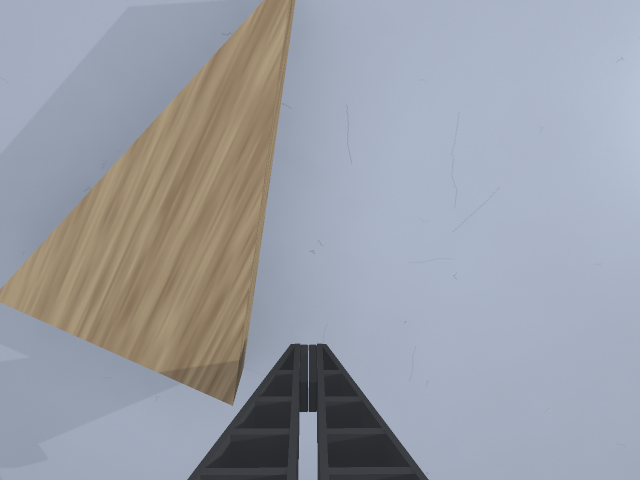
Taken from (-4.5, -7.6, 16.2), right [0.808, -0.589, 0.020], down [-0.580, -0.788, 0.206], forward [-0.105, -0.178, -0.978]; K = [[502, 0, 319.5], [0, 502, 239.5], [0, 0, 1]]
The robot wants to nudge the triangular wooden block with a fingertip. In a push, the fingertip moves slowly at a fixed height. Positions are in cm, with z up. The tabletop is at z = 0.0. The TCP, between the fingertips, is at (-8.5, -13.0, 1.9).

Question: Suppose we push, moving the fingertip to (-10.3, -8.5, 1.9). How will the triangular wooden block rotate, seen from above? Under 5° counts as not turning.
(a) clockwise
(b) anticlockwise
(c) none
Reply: a
